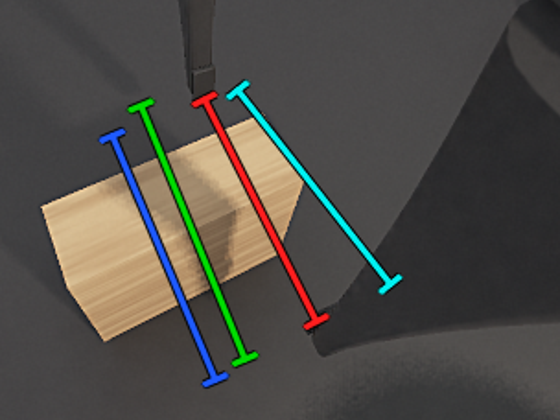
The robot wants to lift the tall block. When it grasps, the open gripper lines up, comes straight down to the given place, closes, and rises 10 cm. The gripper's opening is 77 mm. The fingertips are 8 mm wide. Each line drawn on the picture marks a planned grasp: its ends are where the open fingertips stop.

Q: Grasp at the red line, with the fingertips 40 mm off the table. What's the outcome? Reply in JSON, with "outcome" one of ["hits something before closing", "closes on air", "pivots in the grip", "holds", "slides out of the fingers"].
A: {"outcome": "holds"}
